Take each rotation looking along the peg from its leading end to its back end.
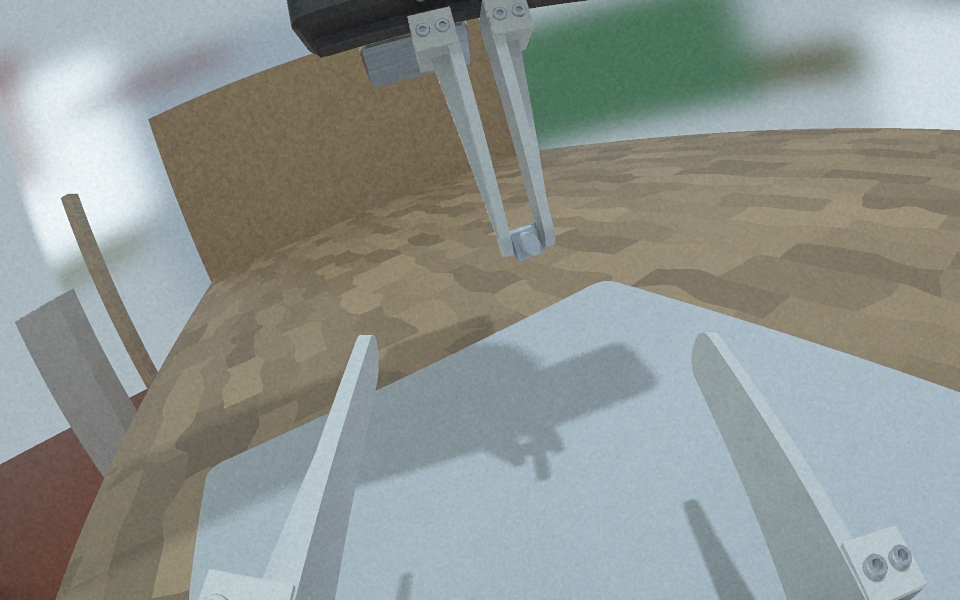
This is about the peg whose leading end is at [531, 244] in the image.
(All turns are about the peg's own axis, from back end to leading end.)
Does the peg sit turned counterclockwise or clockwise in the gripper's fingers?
Counterclockwise
